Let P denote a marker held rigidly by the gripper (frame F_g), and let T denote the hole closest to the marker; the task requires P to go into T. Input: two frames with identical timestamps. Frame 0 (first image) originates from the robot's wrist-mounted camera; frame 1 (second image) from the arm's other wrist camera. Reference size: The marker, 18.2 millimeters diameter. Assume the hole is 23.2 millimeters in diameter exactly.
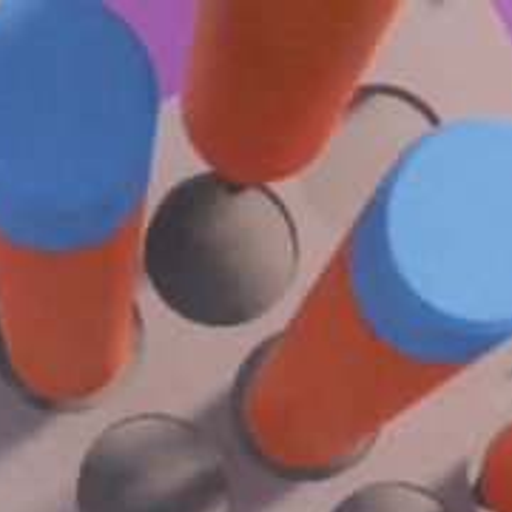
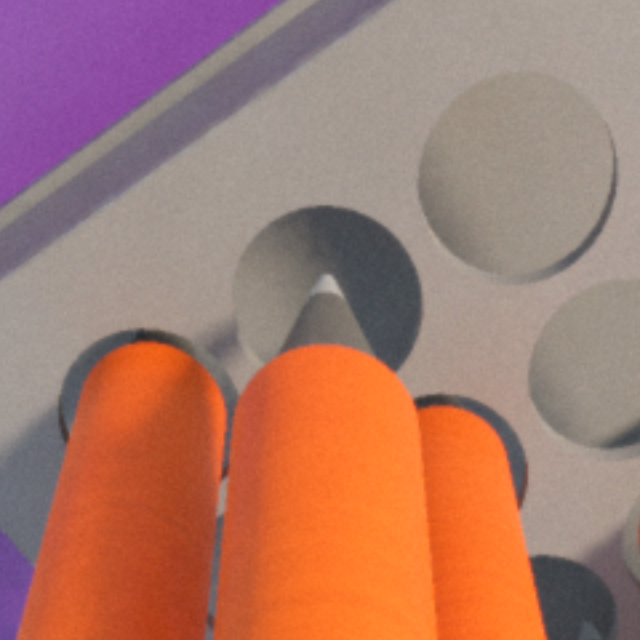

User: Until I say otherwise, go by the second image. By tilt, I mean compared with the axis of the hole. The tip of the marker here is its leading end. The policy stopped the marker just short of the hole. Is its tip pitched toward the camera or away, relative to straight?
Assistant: Its tip is pitched toward the camera.
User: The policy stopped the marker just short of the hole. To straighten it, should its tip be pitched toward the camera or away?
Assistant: Its tip should be pitched away from the camera.
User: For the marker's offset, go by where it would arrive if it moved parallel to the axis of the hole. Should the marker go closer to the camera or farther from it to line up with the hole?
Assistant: Farther
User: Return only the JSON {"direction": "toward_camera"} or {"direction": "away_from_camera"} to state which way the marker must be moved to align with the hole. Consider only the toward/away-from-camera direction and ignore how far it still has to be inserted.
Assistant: {"direction": "away_from_camera"}
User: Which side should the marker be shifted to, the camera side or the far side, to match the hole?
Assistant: The far side, 5.7 mm.
